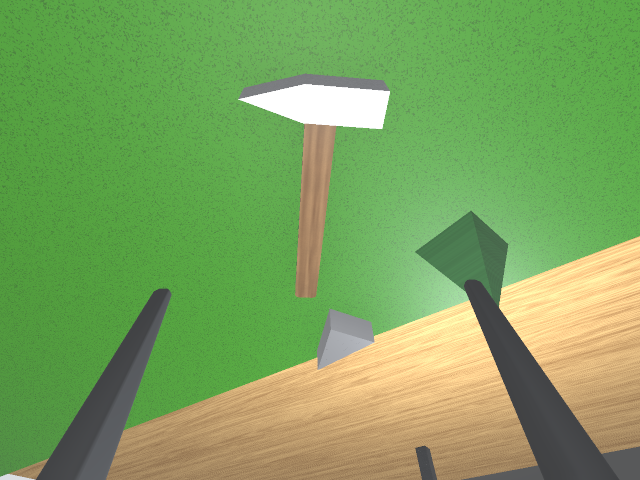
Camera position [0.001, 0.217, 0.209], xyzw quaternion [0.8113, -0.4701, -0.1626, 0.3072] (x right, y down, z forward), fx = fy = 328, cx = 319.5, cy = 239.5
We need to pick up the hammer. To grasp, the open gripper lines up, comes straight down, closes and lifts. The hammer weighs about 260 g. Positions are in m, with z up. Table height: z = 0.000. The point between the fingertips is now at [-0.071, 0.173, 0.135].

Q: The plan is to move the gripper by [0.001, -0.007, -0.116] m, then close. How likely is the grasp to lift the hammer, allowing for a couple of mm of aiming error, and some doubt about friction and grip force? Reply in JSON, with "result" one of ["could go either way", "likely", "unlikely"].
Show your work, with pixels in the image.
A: Open fingertips: [244, 148] and [406, 144]
Their height above the table: 0.019 m
Way in: clear.
Between the pads: nothing. They close 0.003 m short of it.
Answer: {"result": "unlikely"}

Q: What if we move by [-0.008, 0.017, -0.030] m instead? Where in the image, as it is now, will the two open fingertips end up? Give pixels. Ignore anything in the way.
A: [146, 232] and [393, 225]

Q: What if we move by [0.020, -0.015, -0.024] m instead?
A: [245, 225] and [509, 218]
